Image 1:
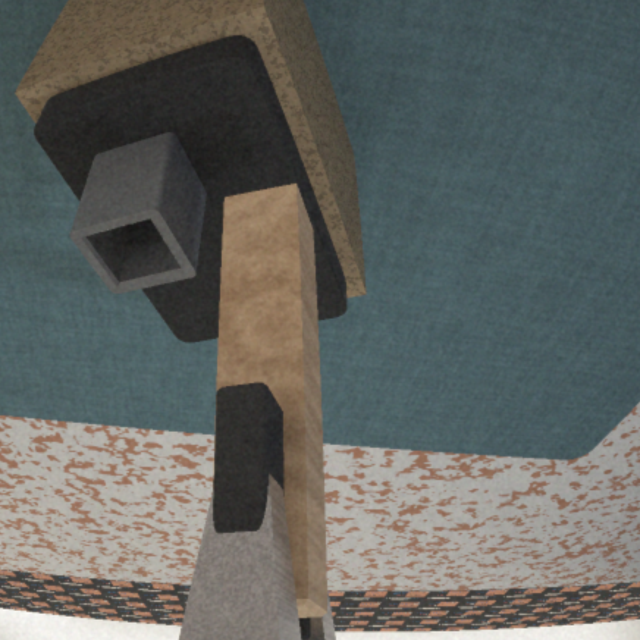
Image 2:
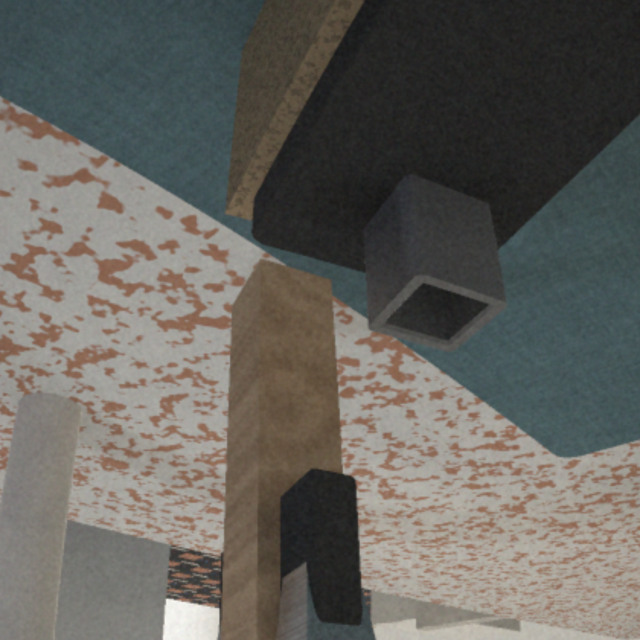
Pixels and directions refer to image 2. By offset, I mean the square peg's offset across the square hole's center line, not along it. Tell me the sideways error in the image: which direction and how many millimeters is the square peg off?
Left, 30.3 mm

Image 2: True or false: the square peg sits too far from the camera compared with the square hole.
False

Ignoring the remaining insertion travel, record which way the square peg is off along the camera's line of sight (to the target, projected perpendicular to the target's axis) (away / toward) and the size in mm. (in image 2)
Toward, 11.8 mm

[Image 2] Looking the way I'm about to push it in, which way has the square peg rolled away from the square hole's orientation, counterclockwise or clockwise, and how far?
Clockwise, 2.8°.

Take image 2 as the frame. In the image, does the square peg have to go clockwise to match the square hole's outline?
No.

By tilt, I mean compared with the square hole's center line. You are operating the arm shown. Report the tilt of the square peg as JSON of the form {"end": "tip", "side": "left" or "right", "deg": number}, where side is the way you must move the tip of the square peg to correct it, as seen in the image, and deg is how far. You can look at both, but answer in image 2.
{"end": "tip", "side": "right", "deg": 2.8}

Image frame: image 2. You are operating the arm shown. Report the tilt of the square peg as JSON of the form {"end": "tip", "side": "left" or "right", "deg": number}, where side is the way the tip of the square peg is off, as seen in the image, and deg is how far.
{"end": "tip", "side": "left", "deg": 2.8}

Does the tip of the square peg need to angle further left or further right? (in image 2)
Further right

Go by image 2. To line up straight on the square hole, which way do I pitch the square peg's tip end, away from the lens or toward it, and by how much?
Toward the lens, 5.4°

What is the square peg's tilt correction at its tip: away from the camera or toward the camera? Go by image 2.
The tip needs 5.4° toward the camera.
